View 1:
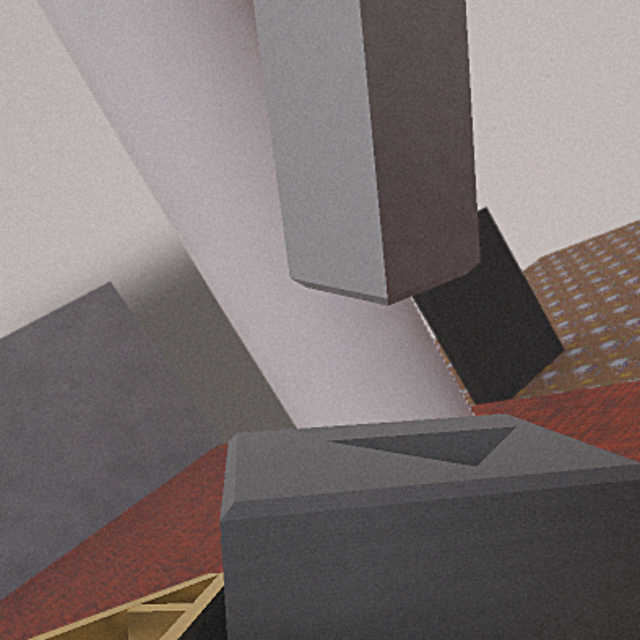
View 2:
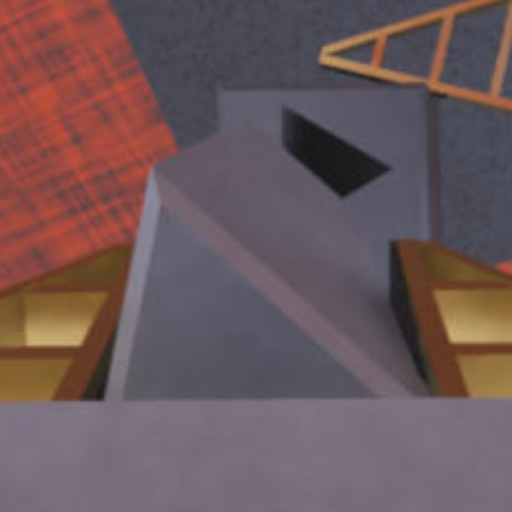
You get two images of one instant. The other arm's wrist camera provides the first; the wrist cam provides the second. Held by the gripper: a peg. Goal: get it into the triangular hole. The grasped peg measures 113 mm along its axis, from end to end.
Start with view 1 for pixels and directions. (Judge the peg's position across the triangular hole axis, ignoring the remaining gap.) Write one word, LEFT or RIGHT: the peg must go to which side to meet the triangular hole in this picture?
RIGHT
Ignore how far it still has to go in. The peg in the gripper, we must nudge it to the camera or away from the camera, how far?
To the camera, 3.5 mm.
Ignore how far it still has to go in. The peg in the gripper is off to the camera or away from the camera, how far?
Away from the camera, 3.5 mm.
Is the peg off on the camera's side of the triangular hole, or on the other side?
the other side
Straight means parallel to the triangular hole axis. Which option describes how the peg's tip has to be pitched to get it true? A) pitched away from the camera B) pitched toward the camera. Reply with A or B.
B
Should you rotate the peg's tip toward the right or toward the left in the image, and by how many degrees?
Toward the left, 2.7°
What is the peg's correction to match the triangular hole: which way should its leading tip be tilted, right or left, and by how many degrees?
Left, 2.7 degrees
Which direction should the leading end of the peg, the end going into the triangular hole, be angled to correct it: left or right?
left
